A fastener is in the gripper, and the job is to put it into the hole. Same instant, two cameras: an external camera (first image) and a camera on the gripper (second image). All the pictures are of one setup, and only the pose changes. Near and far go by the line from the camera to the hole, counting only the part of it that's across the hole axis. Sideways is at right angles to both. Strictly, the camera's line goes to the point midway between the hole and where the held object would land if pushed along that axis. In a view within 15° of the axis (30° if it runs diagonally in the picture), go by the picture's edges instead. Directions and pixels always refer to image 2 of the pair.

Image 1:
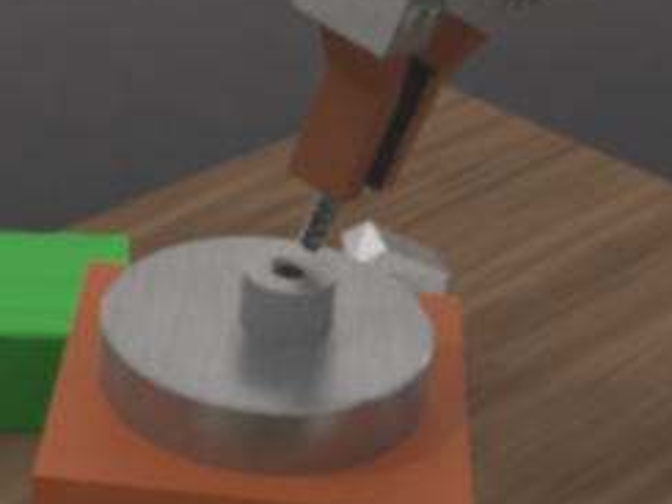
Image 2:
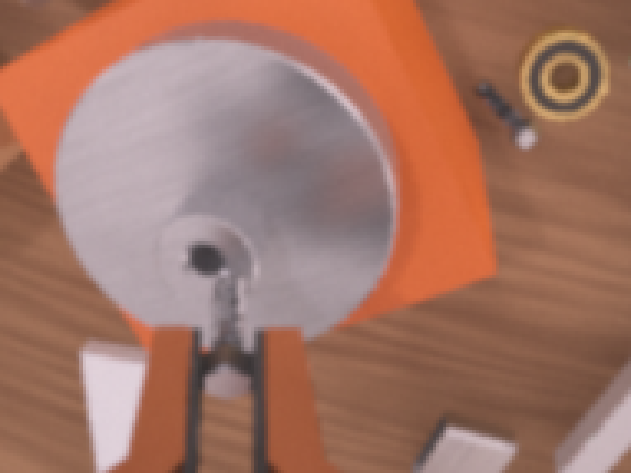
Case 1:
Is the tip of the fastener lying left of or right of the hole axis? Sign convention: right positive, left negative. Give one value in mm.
5.0

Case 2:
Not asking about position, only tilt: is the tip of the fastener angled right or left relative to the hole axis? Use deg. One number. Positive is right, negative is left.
-16

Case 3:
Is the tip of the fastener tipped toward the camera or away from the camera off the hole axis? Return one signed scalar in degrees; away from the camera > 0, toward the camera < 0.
-8
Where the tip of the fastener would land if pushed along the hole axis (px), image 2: [232, 272]
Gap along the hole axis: 3.0 mm

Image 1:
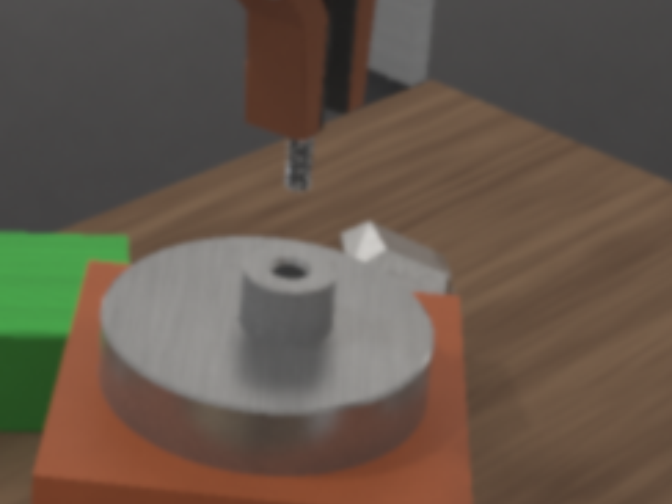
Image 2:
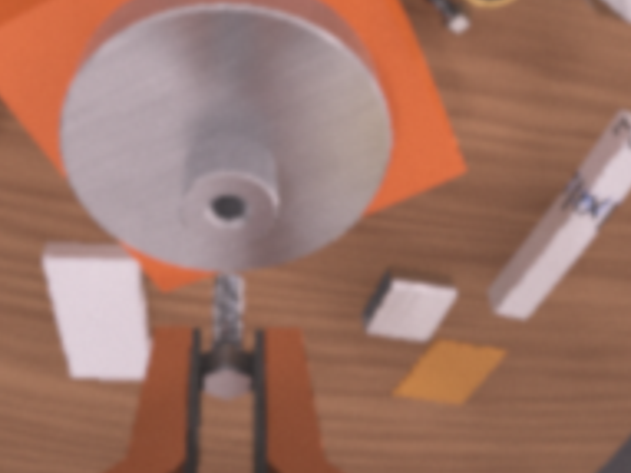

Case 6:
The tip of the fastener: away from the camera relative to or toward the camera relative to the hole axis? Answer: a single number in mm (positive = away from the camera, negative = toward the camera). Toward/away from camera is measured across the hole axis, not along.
0.2

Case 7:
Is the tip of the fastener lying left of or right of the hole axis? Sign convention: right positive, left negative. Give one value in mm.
0.2

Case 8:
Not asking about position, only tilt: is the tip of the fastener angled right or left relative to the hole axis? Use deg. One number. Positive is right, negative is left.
0

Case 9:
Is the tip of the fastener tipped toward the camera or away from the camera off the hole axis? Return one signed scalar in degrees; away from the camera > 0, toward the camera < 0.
0
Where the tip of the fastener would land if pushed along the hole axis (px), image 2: [229, 212]
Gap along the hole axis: 17.9 mm

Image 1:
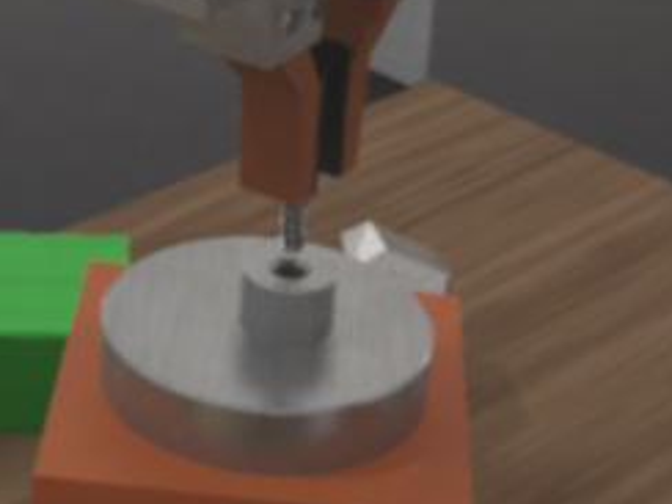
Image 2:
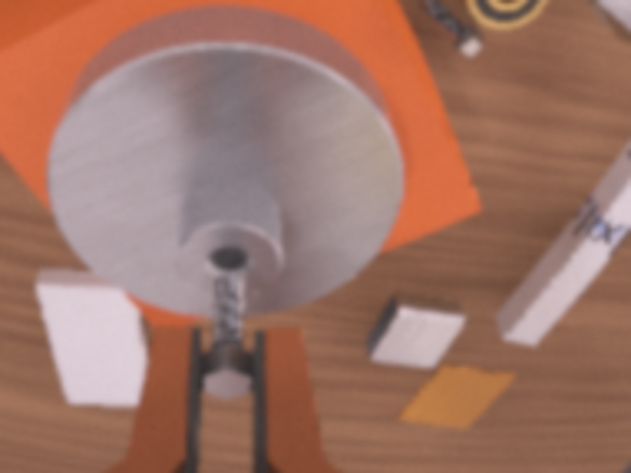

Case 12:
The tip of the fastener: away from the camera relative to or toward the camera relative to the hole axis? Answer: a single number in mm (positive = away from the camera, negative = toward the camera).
0.0

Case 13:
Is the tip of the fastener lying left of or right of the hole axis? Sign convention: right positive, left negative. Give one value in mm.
0.0

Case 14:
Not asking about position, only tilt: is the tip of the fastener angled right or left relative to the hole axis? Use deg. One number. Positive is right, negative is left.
0

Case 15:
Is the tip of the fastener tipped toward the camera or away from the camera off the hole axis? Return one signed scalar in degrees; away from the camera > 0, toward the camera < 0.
0
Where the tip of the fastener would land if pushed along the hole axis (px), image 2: [228, 263]
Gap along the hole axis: 4.4 mm

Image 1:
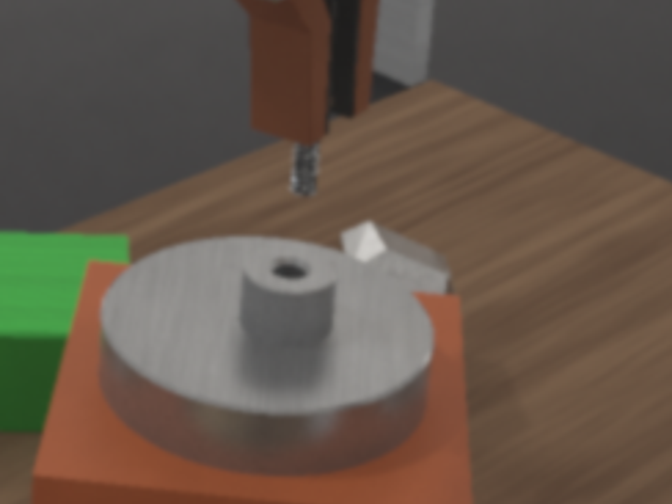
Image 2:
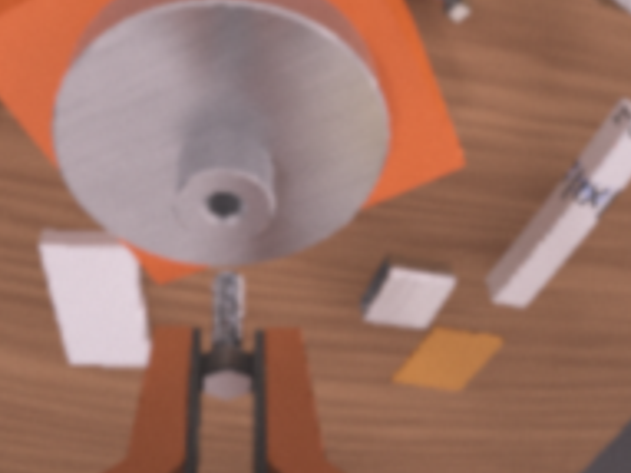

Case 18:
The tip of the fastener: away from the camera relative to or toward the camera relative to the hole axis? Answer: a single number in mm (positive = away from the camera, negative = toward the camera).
1.0

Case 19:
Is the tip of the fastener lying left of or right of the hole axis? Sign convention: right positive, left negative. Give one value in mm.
1.0

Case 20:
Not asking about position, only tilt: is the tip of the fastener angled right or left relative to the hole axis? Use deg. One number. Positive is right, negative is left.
0

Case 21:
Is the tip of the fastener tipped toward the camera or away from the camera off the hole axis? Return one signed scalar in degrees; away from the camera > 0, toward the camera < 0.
0
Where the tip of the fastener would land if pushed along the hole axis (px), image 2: [229, 213]
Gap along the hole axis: 16.7 mm

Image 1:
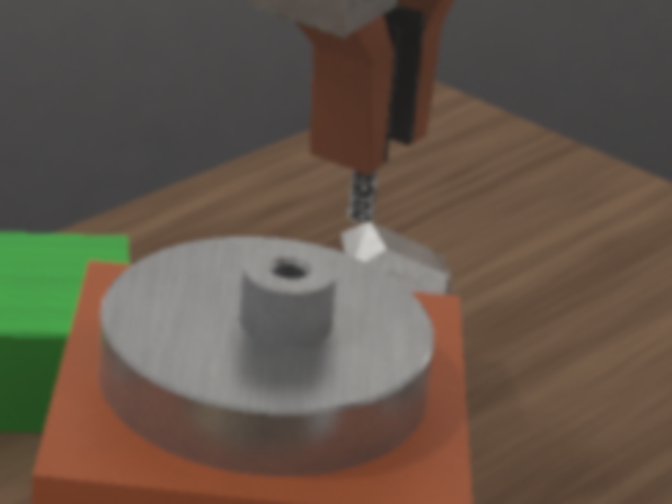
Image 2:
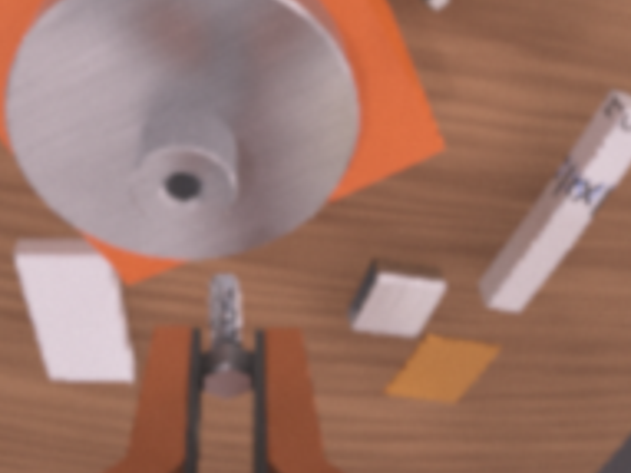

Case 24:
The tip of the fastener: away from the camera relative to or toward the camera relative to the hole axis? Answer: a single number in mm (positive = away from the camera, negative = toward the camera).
10.3

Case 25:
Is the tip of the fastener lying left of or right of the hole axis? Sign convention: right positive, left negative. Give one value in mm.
7.6

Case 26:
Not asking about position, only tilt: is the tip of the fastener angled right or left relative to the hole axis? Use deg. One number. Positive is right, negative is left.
-2

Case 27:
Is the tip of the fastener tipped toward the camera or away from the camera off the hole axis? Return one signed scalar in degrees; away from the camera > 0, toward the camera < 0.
1
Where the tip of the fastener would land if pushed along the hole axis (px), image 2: [224, 236]
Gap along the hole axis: 11.9 mm
